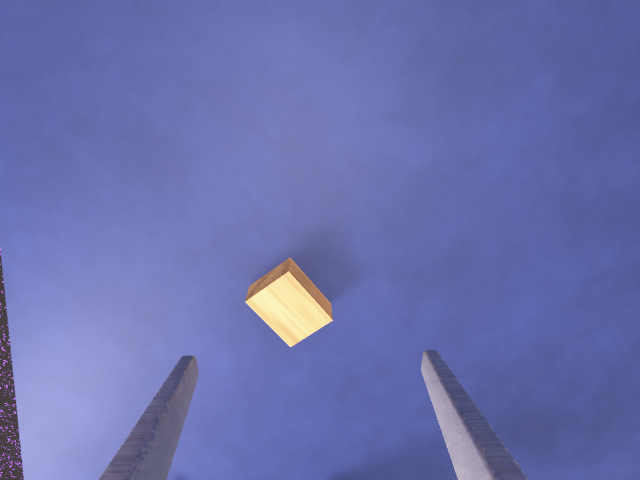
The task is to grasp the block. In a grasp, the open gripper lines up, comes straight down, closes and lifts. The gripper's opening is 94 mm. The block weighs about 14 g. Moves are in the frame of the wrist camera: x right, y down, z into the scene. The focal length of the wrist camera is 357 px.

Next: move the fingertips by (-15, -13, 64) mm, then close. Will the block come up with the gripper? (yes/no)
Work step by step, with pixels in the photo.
Open fingertips: (209, 306) and (367, 303)
Their height above the table: 10 mm
Way in: clear.
The fingers overlap it by 7 mm from their tips.
Width at the pads: 42 mm
Once gripped, the pads press on it about 10° from head-on.
Weight: about 14 g
Center of mass: (290, 302), 1 mm horizontally from the middle of where it's gripped
The pads can hold that.
Answer: yes

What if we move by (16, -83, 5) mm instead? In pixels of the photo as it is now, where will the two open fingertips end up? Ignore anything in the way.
(238, 167) and (454, 165)

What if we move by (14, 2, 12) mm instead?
(237, 359) and (444, 354)

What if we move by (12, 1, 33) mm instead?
(244, 345) and (427, 341)

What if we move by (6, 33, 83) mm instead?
(251, 371) and (395, 368)

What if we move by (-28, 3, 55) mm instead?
(181, 336) and (346, 333)

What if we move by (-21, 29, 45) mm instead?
(187, 391) and (360, 386)
